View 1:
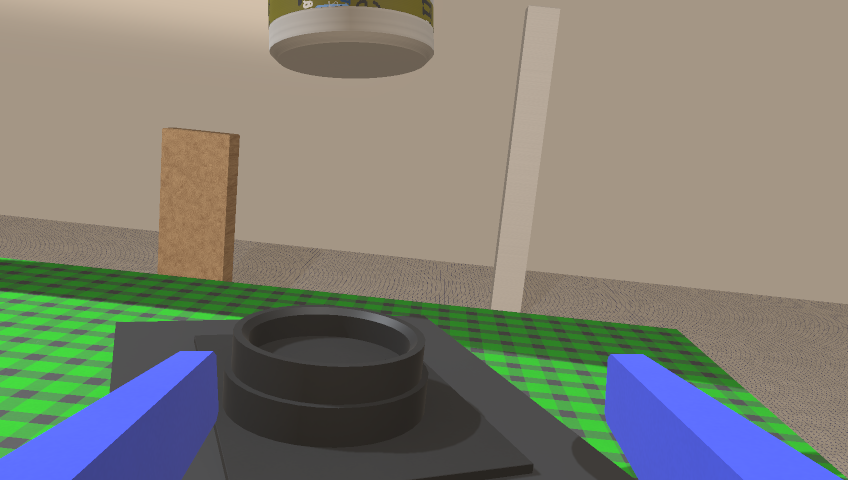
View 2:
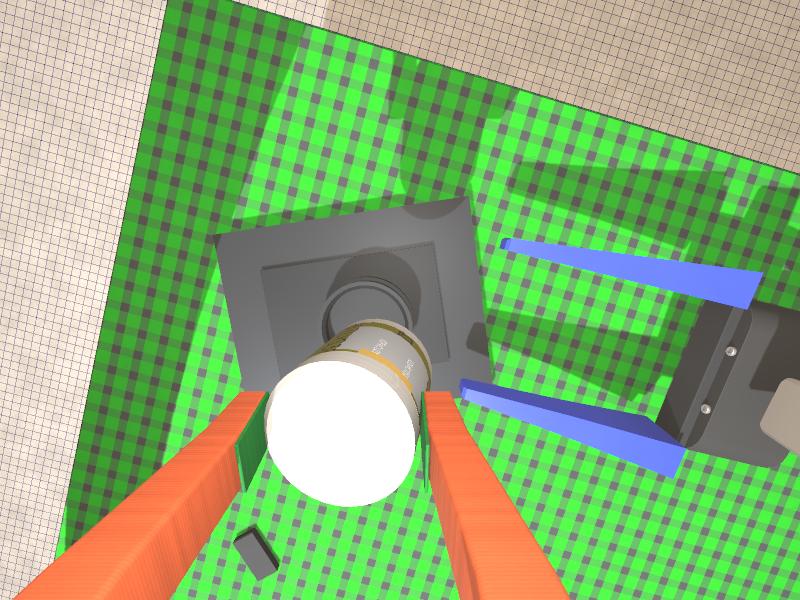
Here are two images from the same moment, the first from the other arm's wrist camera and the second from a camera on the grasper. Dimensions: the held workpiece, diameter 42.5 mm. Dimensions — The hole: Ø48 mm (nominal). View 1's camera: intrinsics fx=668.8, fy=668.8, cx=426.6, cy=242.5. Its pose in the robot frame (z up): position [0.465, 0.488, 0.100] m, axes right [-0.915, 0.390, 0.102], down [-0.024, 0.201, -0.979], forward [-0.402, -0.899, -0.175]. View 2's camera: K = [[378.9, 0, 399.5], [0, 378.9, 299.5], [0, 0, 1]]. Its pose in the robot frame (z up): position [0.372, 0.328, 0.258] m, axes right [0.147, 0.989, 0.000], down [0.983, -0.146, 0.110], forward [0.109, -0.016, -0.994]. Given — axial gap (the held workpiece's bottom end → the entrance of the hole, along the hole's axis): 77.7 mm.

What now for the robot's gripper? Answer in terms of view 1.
Tilt the held workpiece's back end 6 degrees right and 9 degrees towards the camera, pivoting on its leading end. Shift the held workpiece 12.6 mm away from the camera. Then slide it straight in.
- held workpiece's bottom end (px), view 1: (352, 62)
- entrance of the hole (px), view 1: (331, 331)
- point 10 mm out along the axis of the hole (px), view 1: (334, 299)
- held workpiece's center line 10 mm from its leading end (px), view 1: (352, 23)
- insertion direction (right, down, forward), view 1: [-0.10, 0.98, 0.18]
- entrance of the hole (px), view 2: (365, 328)
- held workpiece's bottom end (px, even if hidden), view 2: (378, 370)
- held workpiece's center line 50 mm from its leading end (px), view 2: (335, 438)
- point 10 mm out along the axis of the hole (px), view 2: (363, 332)
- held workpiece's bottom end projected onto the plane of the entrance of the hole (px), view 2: (386, 331)
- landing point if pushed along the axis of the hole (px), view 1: (330, 345)
